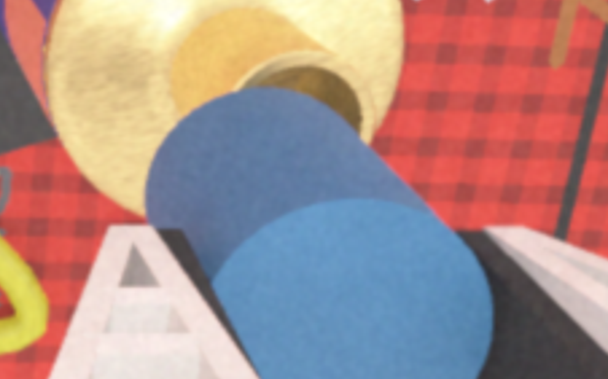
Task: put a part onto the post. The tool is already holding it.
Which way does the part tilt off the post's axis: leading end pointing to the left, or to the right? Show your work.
Leading end at (254, 192)
20 mm back along its center line: (310, 279)
If it were straight, that would be at (335, 285)
The difference has a component of 25.7 px to the left
At about 12.42 px/mm, that's 25.7 / 12.42 = 2.1 mm
Its rear end leans asin(2.1 / 20) = 6° that way, so its leading end points to the right
Final answer: right

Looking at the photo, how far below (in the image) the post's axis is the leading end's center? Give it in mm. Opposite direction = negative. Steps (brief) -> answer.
Leading end at (254, 192), post at (297, 128)
Gap along the axis ≈ 6.6 mm
Pushed straight on, it lands at (233, 168)
Its miss has a component of 39.2 px toward the bottom of the picture
Scale that way ≈ 9.6 px/mm
Offset = 39.2 / 9.6 = 4.1 mm
Final answer: 4.1

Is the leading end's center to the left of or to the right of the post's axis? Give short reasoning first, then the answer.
Leading end at (254, 192), post at (297, 128)
Gap along the axis ≈ 6.6 mm
Pushed straight on, it lands at (233, 168)
Its miss has a component of 60.0 px to the left
Scale that way ≈ 9.99 px/mm
Offset = 60.0 / 9.99 = 6.0 mm
Final answer: left
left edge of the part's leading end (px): (143, 190)
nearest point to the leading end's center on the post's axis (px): (322, 150)
